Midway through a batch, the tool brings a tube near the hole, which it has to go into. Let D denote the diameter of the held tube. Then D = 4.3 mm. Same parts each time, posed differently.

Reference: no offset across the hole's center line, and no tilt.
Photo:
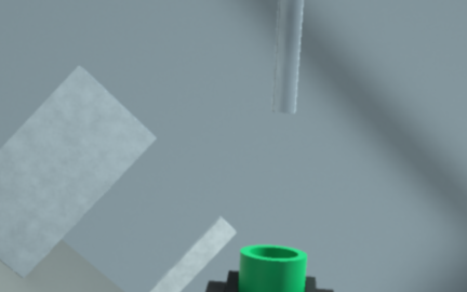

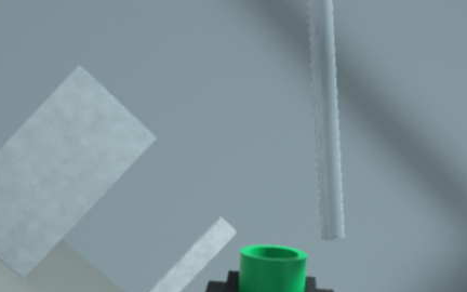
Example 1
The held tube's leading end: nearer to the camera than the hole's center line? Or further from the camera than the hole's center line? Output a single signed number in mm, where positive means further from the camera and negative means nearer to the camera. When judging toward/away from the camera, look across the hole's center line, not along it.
-2.4
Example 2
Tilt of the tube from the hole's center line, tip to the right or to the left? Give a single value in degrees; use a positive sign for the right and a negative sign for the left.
8
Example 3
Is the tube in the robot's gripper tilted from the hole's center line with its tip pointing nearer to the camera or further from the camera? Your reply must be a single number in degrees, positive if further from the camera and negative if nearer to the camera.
-3
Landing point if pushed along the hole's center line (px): (330, 260)
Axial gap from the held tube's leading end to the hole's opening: 4.4 mm

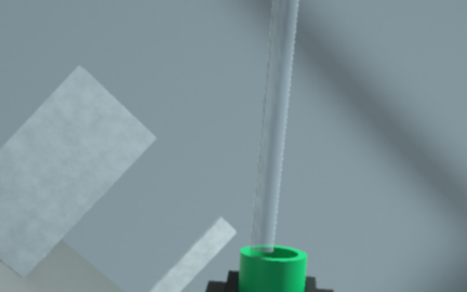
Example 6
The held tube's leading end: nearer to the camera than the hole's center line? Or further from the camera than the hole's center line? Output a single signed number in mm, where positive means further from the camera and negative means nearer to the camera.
-4.8
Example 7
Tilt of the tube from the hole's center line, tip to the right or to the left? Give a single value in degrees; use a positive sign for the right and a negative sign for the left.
-2
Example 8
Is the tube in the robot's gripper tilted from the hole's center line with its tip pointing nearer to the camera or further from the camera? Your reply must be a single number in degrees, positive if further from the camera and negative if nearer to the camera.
-3
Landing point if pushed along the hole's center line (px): (260, 257)
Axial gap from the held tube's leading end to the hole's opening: 1.4 mm
